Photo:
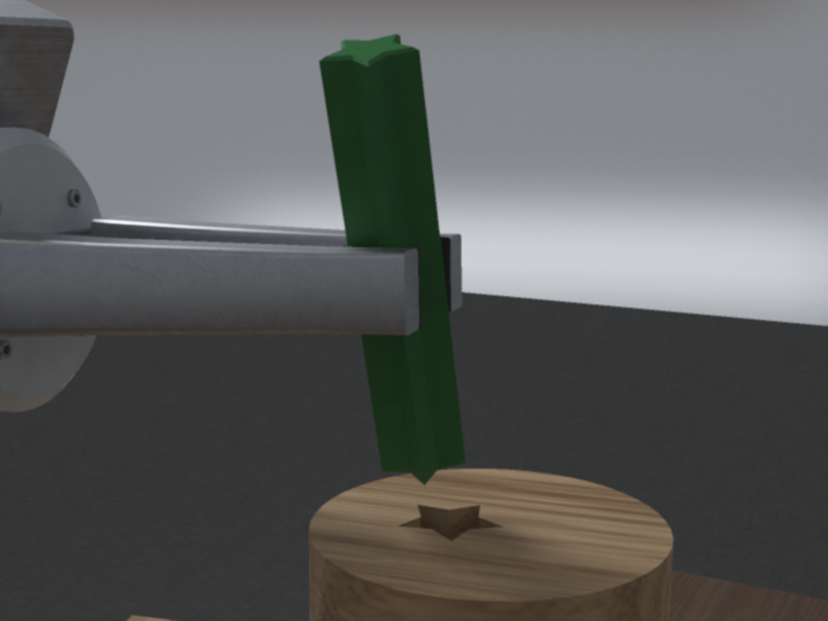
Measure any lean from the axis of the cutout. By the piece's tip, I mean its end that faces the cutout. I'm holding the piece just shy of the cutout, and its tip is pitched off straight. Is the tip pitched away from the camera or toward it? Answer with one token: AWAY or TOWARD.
AWAY

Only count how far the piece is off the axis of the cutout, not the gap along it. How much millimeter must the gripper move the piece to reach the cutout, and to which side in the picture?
6.7 mm to the right

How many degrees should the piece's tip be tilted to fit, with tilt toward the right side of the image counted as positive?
-6°

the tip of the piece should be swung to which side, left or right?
left

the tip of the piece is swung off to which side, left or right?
right

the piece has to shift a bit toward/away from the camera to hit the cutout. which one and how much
toward, 7.1 mm

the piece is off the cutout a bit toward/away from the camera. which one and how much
away, 7.1 mm
